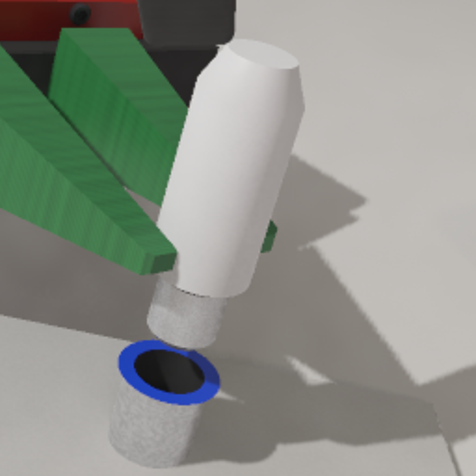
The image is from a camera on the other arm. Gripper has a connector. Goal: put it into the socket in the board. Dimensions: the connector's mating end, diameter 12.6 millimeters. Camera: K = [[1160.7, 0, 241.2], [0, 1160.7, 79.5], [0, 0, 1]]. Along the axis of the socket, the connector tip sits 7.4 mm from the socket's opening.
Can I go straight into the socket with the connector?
Yes. It's lined up and straight, so push it straight in.
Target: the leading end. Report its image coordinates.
[179, 336]
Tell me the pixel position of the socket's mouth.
[169, 371]
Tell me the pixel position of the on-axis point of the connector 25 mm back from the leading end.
[216, 211]
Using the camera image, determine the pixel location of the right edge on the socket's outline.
[204, 381]
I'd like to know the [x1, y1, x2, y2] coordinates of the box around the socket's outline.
[134, 349, 204, 394]
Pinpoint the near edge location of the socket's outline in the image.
[163, 391]
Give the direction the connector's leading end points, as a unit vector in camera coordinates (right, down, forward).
[-0.27, 0.91, 0.32]
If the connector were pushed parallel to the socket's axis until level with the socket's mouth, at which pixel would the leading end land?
[168, 370]
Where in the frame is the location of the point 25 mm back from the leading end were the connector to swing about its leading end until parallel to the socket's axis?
[216, 211]
